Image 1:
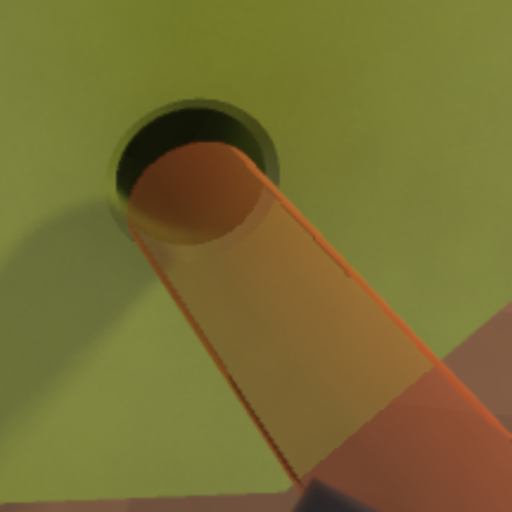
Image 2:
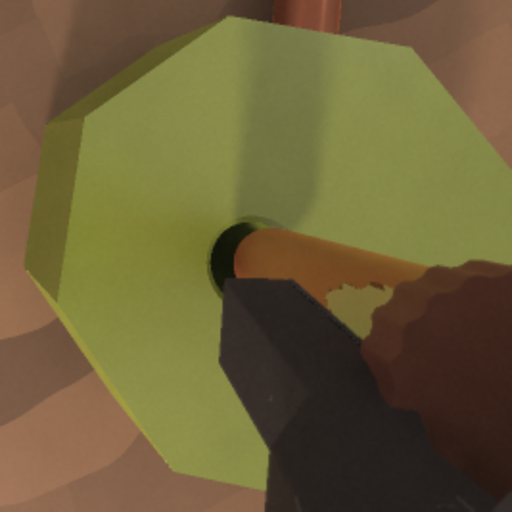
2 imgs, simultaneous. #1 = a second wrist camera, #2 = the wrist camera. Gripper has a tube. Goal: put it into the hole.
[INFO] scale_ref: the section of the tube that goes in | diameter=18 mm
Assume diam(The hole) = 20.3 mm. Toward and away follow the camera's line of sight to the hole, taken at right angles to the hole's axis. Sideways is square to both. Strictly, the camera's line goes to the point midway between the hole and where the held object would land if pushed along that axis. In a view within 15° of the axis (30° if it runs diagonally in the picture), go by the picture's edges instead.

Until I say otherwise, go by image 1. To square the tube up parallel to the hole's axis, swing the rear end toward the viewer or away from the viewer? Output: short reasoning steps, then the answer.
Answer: Tip at x=190, y=199
50 mm back along its center line: x=380, y=441
If it were straight, that would be at x=270, y=360
The difference has a component of 129.3 px away from the viewer
At about 9.41 px/mm, that's 129.3 / 9.41 = 13.7 mm
Its rear end leans asin(13.7 / 50) = 16° that way, so its tip points toward the viewer
=> Toward
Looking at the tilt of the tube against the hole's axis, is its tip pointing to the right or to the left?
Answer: Left
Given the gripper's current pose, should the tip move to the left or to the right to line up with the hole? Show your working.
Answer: Tip at x=190, y=199, hole at x=191, y=181
Gap along the axis ≈ 7.7 mm
Pushed straight in, it lands at x=181, y=183
Its miss has a component of 9.2 px to the left
Scale that way ≈ 7.53 px/mm
Offset = 9.2 / 7.53 = 1.2 mm
=> Right
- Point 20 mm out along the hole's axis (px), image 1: x=215, y=227
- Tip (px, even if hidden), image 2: x=276, y=267
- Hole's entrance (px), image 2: x=256, y=266
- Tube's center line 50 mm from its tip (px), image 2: x=340, y=301
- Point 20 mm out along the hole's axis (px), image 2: x=303, y=282
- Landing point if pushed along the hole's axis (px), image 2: x=259, y=262
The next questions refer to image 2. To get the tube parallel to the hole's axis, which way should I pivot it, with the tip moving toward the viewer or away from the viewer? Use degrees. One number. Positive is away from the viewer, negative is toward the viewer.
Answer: -17
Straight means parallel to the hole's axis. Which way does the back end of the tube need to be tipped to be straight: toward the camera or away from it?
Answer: The back end needs to be tipped away from the camera.
